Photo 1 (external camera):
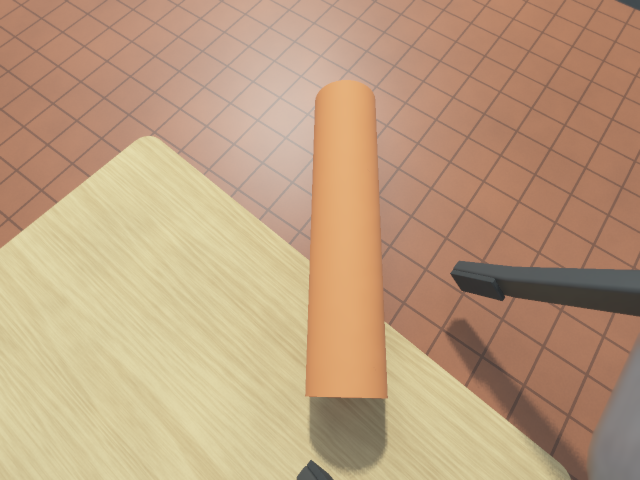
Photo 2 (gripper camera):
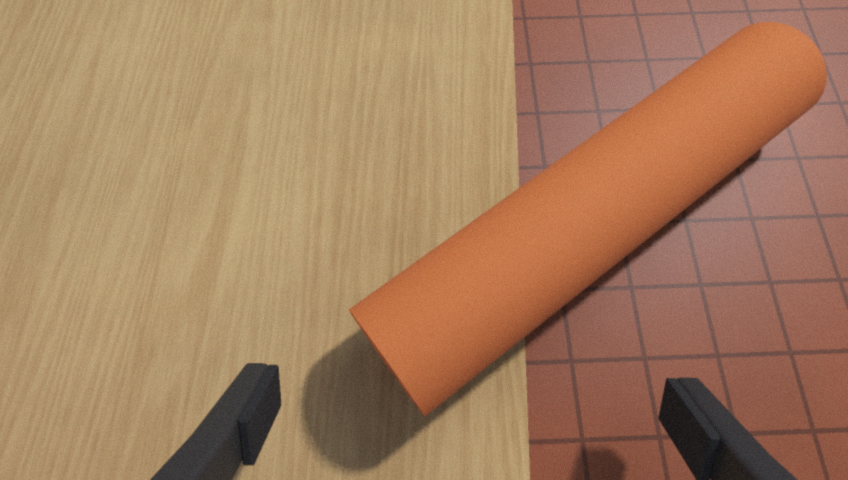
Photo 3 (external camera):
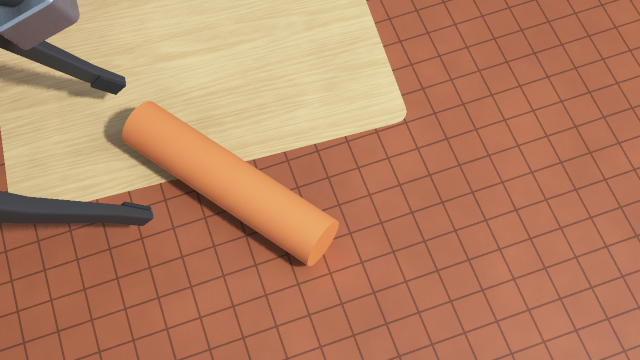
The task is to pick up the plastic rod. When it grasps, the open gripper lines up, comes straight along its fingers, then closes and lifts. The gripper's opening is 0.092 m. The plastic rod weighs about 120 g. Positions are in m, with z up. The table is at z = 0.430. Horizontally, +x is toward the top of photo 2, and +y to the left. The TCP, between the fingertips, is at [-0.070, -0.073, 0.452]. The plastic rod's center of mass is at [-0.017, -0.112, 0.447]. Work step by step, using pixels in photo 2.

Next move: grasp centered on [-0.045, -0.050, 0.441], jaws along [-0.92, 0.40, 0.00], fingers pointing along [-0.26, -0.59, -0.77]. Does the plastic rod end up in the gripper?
Open fingertips: [302, 469] and [444, 169]
Their height above the table: 0.011 m
Way in: clear.
The fingers overlap it by 0.012 m from their tips.
They meet a corner or a slope.
That's too steep for friction to hold.
Answer: No
